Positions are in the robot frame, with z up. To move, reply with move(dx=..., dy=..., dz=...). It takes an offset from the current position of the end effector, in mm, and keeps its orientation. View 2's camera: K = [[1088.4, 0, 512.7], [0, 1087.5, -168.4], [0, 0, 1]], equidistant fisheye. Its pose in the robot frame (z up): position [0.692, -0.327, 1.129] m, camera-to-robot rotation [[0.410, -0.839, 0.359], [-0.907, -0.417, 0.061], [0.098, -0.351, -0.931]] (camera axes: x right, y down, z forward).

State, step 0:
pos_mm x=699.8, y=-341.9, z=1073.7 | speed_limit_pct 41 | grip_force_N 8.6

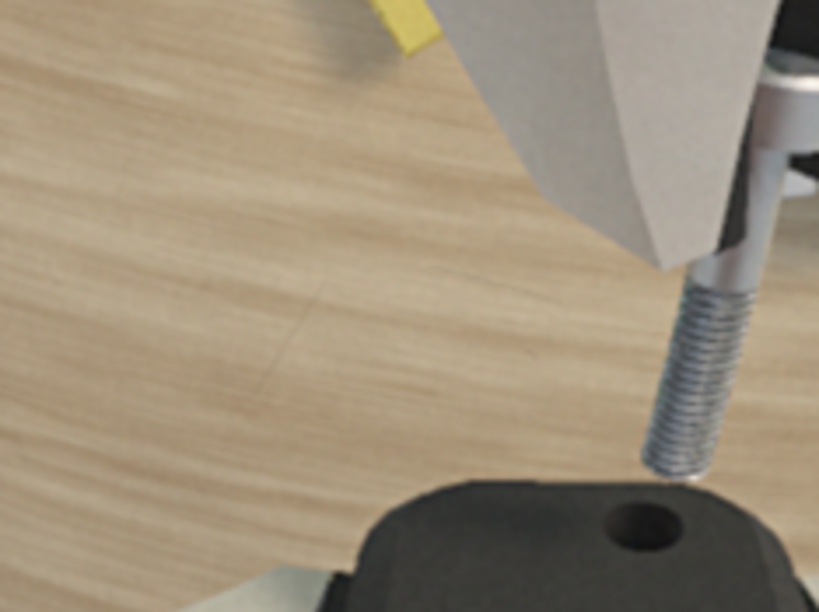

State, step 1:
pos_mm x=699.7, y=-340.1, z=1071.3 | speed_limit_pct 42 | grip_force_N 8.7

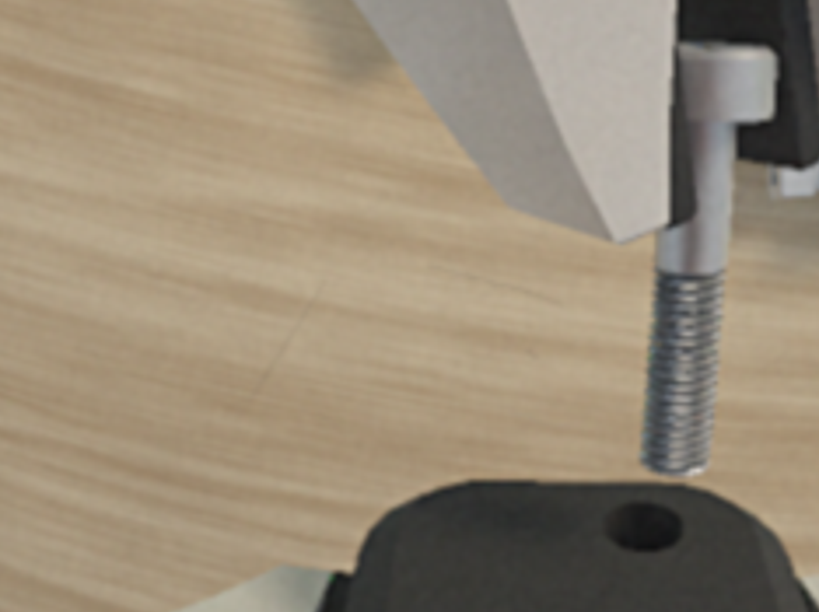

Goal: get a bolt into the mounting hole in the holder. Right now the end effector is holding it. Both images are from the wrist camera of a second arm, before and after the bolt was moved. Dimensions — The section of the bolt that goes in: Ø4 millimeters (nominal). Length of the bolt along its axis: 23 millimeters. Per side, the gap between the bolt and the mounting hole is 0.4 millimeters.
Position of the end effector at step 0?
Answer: x=699.8, y=-341.9, z=1073.7
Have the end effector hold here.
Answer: move(dx=0.0, dy=0.0, dz=0.0)
